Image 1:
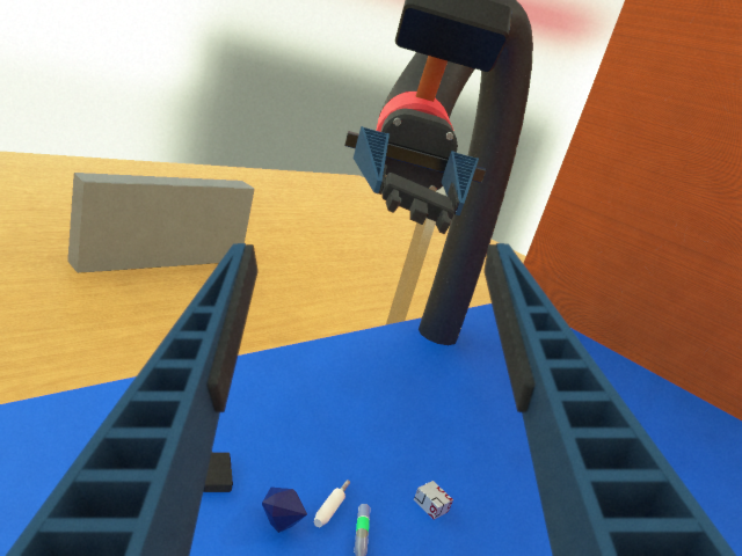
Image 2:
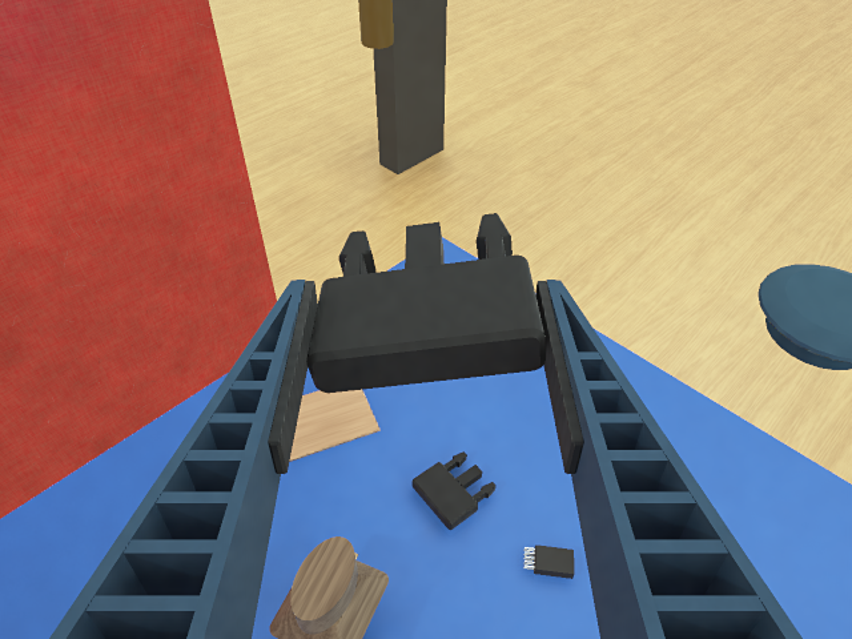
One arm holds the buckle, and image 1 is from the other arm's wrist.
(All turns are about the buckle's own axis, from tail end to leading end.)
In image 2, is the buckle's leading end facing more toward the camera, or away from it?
away
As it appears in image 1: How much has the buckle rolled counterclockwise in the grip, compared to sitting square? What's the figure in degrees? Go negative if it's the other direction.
-8
